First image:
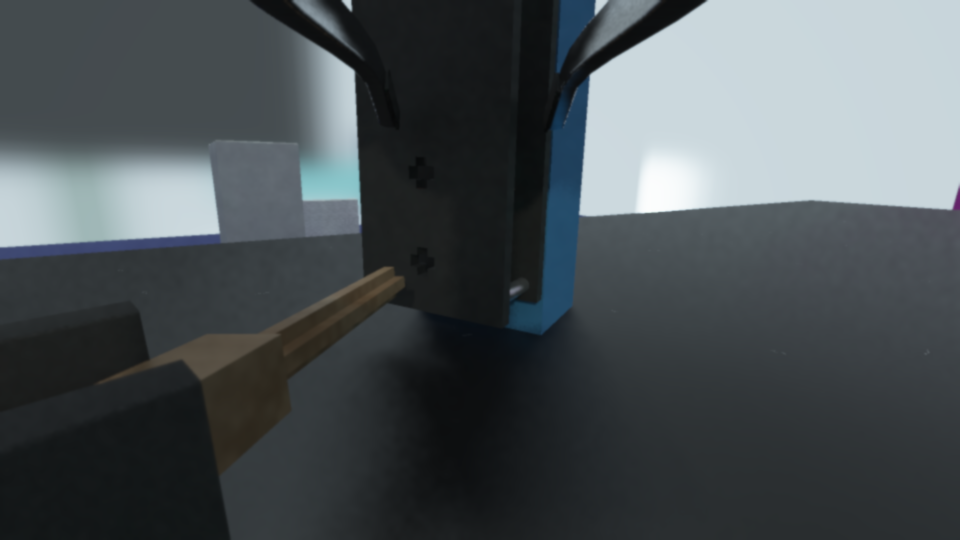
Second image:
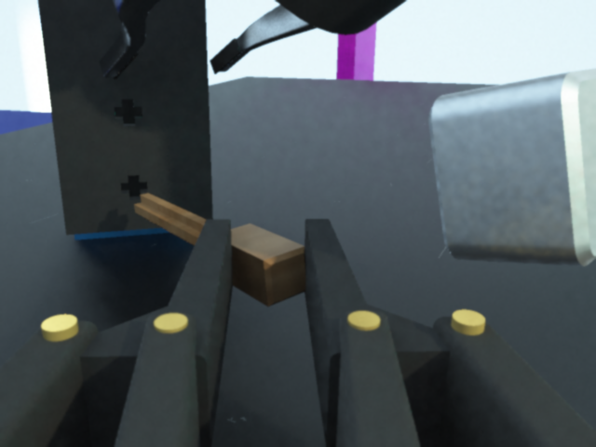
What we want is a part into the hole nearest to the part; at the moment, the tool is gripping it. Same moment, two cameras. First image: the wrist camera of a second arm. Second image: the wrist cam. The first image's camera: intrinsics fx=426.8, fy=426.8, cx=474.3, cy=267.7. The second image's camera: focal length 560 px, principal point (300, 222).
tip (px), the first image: (390, 281)
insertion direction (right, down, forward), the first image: [0.49, -0.20, 0.85]
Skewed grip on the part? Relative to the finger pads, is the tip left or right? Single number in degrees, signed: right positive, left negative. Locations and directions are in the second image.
-34
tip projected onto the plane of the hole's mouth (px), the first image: (430, 267)
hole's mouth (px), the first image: (422, 261)
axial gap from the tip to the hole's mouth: 18.3 mm
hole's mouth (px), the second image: (134, 187)
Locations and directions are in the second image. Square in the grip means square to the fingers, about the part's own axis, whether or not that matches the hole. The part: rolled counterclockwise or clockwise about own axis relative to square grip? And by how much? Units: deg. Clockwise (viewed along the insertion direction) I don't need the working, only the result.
counterclockwise, 6°
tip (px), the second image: (145, 205)
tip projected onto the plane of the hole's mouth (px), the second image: (143, 190)
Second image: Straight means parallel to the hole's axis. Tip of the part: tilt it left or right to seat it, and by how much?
Right by 20°
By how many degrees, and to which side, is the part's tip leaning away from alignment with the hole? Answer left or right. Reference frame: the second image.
20 degrees, left
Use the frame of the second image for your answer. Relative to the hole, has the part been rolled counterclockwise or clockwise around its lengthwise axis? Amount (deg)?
counterclockwise, 5°
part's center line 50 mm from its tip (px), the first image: (275, 355)
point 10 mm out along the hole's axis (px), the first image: (401, 268)
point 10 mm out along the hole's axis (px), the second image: (135, 195)
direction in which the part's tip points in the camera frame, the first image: [0.15, -0.19, 0.97]
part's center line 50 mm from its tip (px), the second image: (222, 243)
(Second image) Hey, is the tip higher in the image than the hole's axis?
no
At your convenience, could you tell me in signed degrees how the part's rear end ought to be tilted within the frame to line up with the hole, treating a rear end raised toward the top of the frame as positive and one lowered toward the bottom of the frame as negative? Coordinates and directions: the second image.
-2°
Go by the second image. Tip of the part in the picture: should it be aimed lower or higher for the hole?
higher
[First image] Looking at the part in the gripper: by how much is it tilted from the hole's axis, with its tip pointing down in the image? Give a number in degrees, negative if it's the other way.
-5
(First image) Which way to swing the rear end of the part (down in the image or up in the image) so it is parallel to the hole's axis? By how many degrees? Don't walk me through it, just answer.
up, 5°
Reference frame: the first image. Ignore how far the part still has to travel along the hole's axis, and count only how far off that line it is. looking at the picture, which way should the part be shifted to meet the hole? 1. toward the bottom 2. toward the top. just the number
2
